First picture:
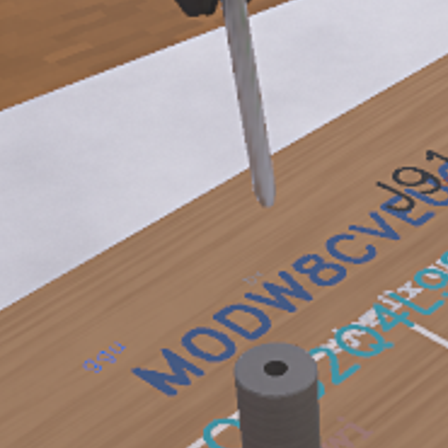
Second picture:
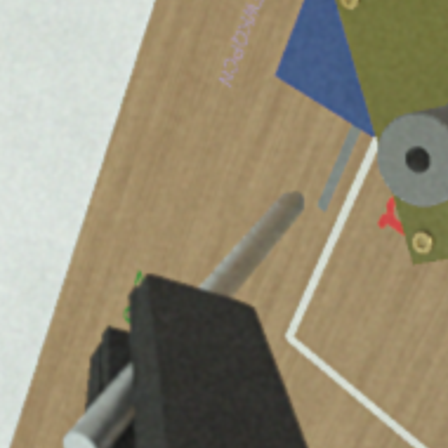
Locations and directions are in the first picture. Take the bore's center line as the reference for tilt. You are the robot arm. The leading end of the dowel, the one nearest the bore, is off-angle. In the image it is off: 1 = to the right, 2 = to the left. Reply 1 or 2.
1
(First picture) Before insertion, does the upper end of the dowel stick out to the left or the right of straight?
left
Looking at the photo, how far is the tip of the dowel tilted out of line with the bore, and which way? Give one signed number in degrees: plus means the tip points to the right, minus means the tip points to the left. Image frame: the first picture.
5°
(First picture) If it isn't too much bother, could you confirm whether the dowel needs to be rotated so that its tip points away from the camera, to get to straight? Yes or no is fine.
Yes
